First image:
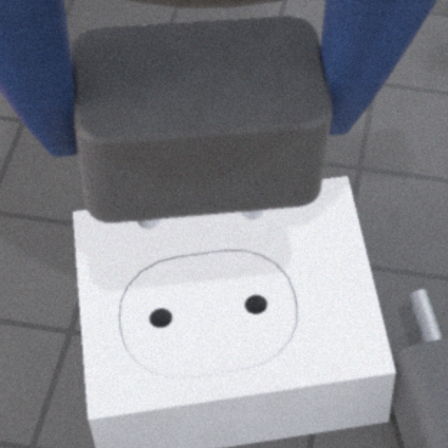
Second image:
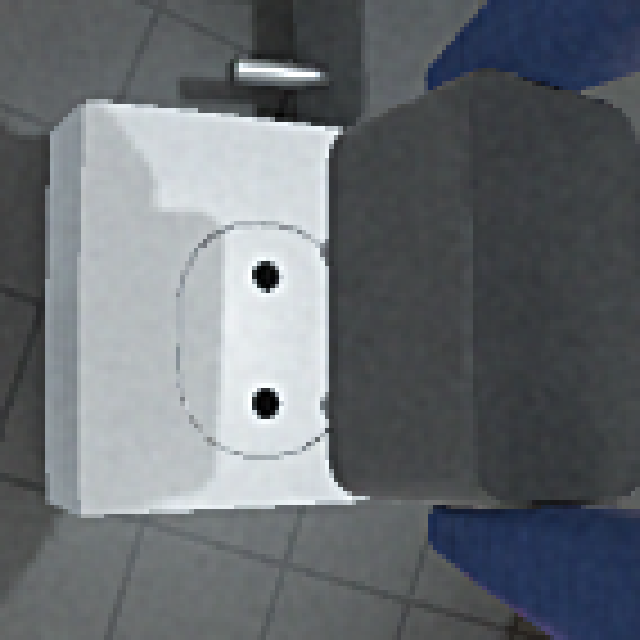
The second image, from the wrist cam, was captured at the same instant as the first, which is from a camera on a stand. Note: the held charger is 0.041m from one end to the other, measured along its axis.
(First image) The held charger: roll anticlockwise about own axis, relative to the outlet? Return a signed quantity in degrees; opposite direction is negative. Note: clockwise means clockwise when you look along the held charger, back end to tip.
-1
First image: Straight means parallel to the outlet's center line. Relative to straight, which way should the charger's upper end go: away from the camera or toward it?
Its upper end should go away from the camera.
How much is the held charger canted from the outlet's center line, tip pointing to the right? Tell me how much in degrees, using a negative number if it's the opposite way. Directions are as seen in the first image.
-3
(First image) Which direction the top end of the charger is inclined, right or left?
It is inclined to the right.
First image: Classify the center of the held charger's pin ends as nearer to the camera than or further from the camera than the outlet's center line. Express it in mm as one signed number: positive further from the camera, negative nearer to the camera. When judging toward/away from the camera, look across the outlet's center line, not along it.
3.8
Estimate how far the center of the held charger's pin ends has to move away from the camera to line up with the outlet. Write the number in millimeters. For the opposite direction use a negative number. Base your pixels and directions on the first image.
-3.8
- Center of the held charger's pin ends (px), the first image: (200, 216)
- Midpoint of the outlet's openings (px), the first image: (208, 311)
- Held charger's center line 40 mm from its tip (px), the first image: (200, 78)
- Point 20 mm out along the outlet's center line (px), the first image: (204, 255)
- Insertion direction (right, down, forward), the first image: [-0.03, 0.63, 0.77]
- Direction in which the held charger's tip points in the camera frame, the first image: [-0.08, 0.60, 0.79]
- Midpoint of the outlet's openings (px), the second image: (266, 339)
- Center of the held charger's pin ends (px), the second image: (333, 328)
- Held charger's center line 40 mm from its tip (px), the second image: (558, 290)
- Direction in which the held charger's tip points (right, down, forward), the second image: [-0.52, 0.00, 0.86]
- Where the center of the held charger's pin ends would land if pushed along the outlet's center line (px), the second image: (243, 338)
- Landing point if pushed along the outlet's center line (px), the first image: (206, 295)
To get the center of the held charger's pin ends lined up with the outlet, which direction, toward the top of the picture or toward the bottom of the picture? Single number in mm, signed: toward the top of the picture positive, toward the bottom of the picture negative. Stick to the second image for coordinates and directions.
-0.5
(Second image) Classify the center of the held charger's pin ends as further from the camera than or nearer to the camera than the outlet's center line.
Nearer
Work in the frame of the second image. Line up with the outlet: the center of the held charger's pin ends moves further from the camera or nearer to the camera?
Further
